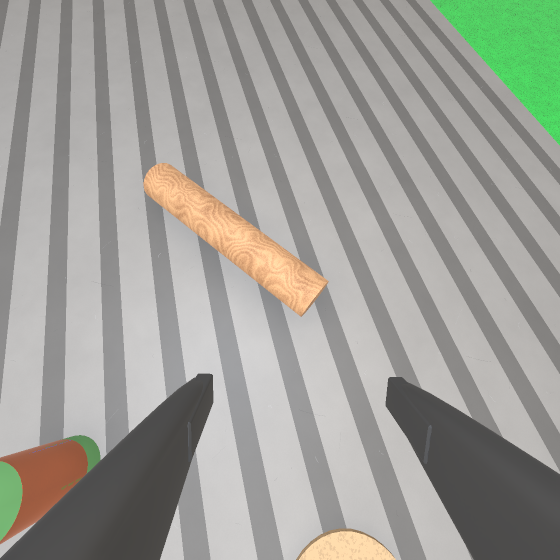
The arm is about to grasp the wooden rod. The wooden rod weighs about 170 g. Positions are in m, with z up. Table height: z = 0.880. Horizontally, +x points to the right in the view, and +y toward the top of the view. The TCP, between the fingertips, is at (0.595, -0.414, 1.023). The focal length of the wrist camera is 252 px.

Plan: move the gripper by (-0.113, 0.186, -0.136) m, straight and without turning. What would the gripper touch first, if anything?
The wooden rod
